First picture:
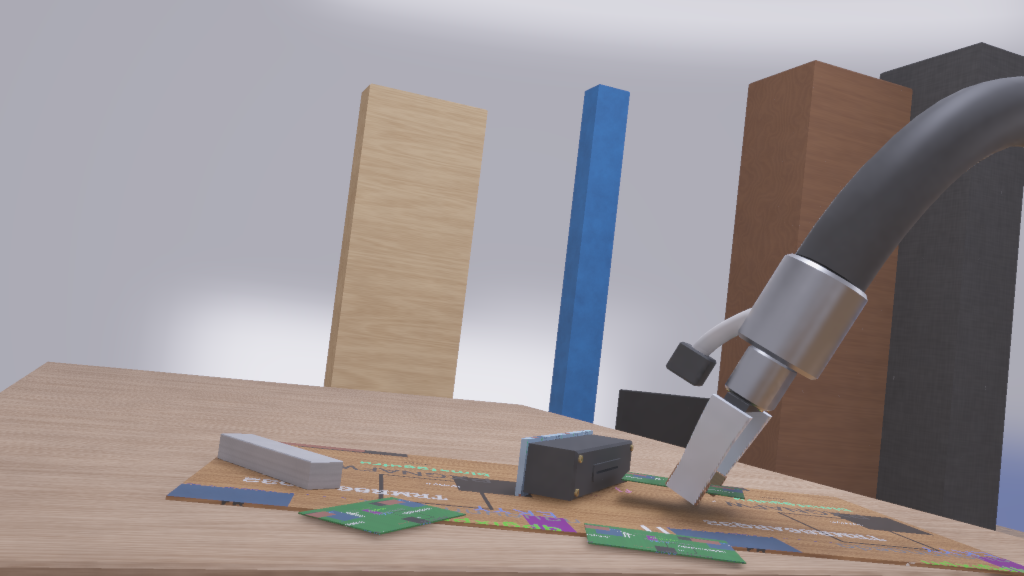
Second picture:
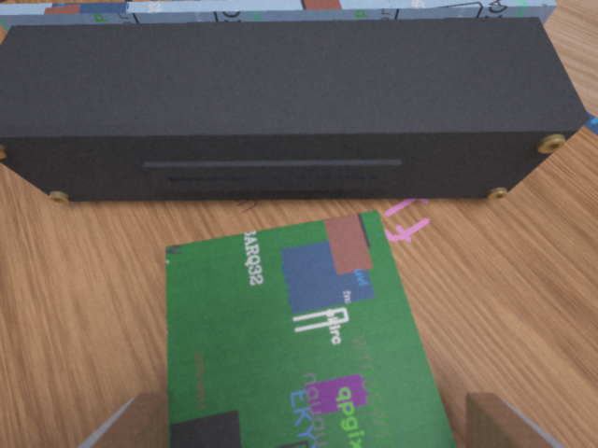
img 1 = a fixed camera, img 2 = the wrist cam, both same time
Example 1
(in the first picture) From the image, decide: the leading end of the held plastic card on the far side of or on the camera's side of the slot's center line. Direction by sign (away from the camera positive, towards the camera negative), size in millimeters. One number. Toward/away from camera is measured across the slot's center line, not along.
+0.9
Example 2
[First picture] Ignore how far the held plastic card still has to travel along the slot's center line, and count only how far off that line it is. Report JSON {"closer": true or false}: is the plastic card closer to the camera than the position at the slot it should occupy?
{"closer": false}
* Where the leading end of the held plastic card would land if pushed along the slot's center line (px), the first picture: (607, 472)
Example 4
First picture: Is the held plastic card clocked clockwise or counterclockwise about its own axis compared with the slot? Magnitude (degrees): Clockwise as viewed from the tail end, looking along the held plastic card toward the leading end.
Clockwise, 1°
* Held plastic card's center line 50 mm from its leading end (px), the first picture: (692, 486)
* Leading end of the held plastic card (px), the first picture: (624, 475)
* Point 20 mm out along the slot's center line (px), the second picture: (270, 250)
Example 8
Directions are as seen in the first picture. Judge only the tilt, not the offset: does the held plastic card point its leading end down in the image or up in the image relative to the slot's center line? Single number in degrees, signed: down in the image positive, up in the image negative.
+1
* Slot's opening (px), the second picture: (273, 178)
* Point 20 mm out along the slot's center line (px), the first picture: (633, 474)
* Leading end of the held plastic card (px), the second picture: (274, 228)
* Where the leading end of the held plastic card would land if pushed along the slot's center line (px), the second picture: (275, 183)
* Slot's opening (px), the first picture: (607, 469)
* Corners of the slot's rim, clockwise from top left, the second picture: (170, 177), (376, 176), (374, 179), (172, 181)
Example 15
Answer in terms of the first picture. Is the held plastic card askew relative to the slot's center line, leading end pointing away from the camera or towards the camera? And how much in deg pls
Towards, 11°
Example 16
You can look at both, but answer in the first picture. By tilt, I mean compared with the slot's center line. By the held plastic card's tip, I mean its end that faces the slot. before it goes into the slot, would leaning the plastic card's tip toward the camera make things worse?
yes
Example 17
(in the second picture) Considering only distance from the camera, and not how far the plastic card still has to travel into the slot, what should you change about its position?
Move it closer to the camera
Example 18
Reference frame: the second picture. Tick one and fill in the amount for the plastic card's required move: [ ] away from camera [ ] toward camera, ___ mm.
Toward camera, 2.1 mm
